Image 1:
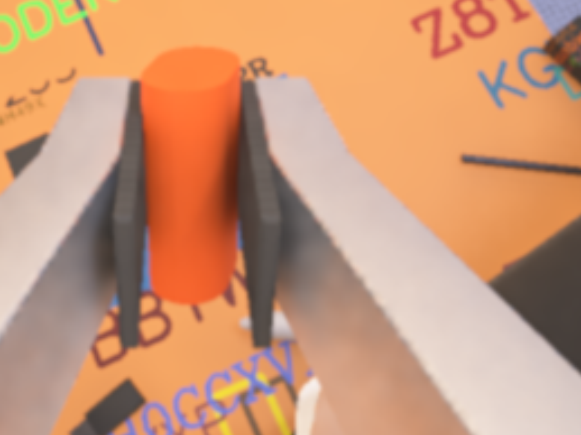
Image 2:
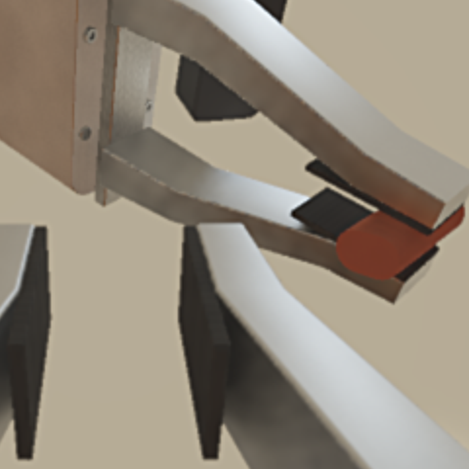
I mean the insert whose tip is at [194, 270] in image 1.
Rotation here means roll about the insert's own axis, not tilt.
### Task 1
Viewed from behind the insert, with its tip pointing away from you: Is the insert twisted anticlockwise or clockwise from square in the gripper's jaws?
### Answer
Clockwise
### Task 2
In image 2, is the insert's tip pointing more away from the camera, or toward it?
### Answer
Toward
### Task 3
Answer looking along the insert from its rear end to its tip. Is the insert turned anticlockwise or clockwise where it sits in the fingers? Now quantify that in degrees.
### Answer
17.8 degrees clockwise
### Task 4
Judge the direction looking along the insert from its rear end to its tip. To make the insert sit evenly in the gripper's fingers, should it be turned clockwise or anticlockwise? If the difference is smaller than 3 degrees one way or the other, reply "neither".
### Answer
Anticlockwise
